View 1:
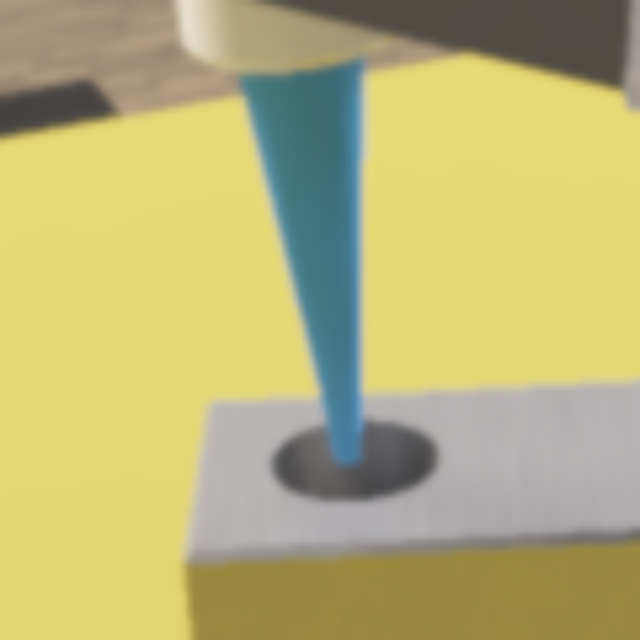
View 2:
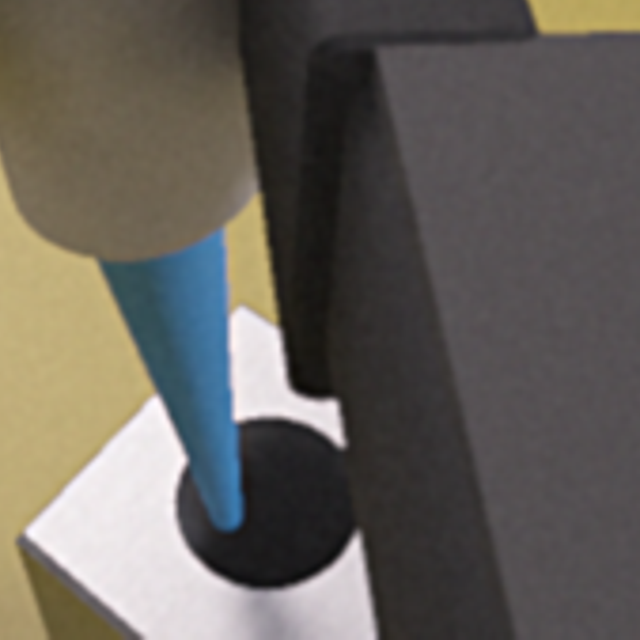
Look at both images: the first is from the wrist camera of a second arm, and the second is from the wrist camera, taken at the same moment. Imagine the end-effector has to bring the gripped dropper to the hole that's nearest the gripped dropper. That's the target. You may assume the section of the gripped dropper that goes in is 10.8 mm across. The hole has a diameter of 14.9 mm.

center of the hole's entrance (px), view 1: [355, 459]
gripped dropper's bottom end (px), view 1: [348, 458]
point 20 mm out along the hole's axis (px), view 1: [339, 248]
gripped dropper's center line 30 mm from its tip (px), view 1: [307, 126]
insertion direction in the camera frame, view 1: [0.08, 0.91, 0.40]
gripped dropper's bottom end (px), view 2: [226, 516]
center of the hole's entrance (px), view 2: [267, 499]
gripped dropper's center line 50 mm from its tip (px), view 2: [105, 21]
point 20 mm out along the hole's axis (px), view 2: [233, 335]
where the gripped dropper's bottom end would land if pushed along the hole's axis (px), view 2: [230, 534]
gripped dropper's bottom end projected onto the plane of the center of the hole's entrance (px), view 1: [350, 482]

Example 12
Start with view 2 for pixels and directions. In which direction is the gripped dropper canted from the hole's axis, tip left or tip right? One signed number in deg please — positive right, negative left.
+1

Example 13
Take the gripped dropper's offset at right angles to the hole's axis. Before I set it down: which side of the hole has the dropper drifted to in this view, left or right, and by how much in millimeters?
Left, 3 millimeters

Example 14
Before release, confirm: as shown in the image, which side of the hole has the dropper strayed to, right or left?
Left

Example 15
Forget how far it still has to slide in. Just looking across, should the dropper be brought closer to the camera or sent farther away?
farther away

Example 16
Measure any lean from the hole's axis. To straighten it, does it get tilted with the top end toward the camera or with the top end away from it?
Top toward

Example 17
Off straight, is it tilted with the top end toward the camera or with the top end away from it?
Top away

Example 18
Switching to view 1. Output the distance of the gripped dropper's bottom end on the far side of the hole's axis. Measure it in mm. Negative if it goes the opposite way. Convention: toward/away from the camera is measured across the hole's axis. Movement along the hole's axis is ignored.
-4

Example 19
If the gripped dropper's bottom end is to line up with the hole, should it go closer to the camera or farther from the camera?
farther
